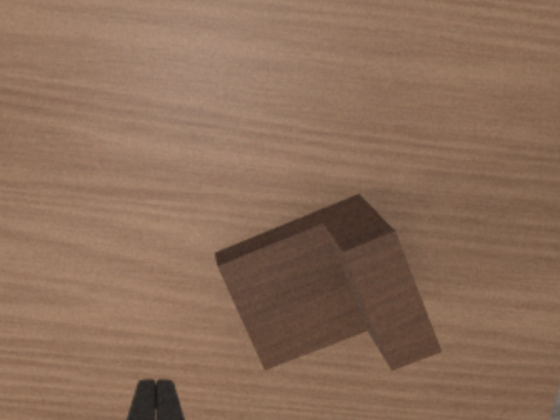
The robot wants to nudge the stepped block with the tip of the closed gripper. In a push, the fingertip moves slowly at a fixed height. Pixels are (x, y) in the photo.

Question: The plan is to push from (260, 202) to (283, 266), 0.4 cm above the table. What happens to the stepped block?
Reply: It slides, and turns counterclockwise by about 20° (seen from above).
